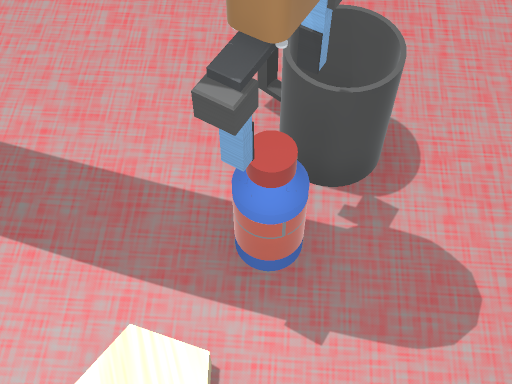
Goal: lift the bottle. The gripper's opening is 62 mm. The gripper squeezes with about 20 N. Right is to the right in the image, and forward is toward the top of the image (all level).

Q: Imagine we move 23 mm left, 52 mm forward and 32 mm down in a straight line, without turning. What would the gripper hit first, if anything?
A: Nothing
